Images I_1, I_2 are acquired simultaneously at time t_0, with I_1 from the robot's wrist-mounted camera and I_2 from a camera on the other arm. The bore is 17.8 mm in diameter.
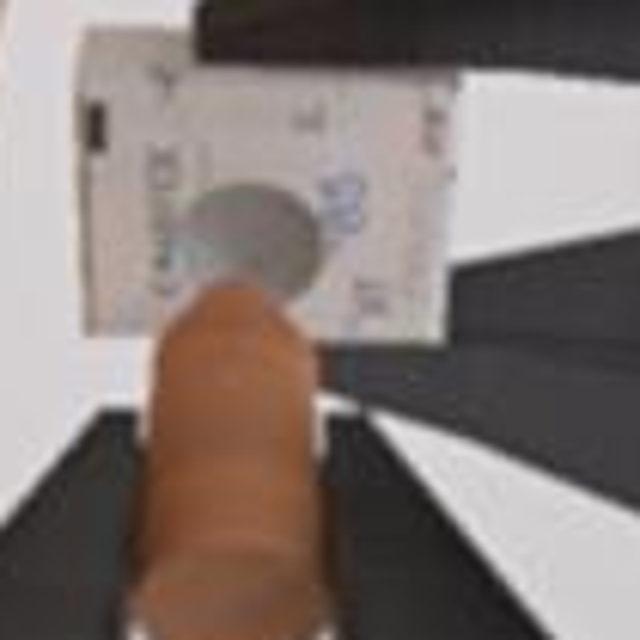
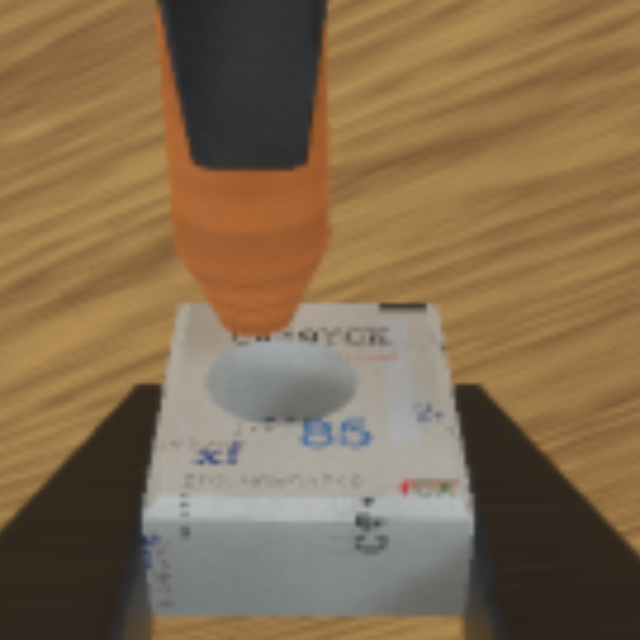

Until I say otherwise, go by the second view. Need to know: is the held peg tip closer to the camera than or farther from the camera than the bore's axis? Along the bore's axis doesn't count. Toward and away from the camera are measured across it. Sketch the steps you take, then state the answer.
The second view: tip at (256, 317), bore at (281, 380)
The first view: tip at (233, 308), bore at (248, 249)
Let g be the gap along the axis, d the offset away from the second view's camera, and s the offset to the right in the second view
s ≈ -2.8 mm
In the second view it looks 7.3 mm out along the axis: 0.83 g + 0.56 d + 0.01 s = 7.3
In the first view it looks -1.6 mm across the axis (right is positive): -1.0 d - 0.02 s = -1.6
Solving: g = 7.7 mm, d = 1.7 mm
So: farther
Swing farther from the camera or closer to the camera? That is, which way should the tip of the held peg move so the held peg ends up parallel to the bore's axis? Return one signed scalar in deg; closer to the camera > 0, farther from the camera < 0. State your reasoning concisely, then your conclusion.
Tip at (256, 317)
10 mm back along its center line: (252, 241)
If it were straight, that would be at (255, 241)
The difference has a component of 0.2 px closer to the camera
At about 4.18 px/mm, that's 0.2 / 4.18 = 0.0 mm
Its rear end leans asin(0.0 / 10) = 0° that way
So: 0
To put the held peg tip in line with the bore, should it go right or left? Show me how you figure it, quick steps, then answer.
Tip at (256, 317), bore at (281, 380)
Gap along the axis ≈ 7.6 mm
Pushed straight in, it lands at (258, 372)
Its miss has a component of 23.5 px left
Scale that way ≈ 8.5 px/mm
Offset = 23.5 / 8.5 = 2.8 mm
So: right
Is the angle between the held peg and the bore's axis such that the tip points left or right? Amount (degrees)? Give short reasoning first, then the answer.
Tip at (256, 317)
10 mm back along its center line: (252, 241)
If it were straight, that would be at (255, 241)
The difference has a component of 2.5 px left
At about 8.97 px/mm, that's 2.5 / 8.97 = 0.3 mm
Its rear end leans asin(0.3 / 10) = 2° that way, so its tip points right
So: right, 2°
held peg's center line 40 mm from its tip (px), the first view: (232, 568)
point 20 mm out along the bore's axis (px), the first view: (247, 354)
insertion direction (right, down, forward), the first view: [-0.01, -0.45, 0.89]
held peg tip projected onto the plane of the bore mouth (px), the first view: (233, 270)
